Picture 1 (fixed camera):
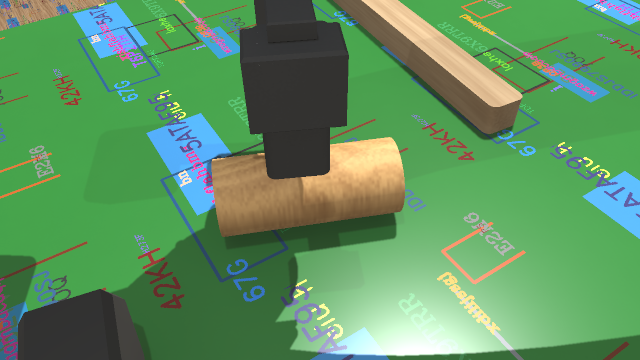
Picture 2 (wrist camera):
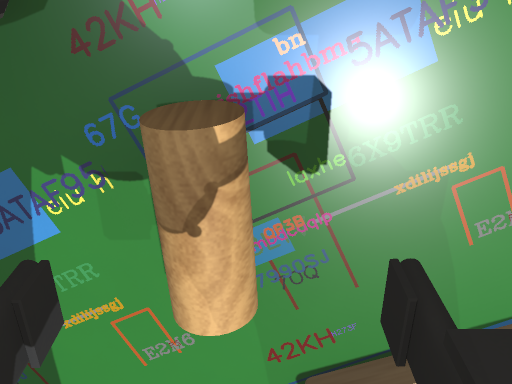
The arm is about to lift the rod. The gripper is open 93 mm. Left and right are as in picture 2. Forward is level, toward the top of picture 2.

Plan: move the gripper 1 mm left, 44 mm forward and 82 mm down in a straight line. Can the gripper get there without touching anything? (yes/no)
no
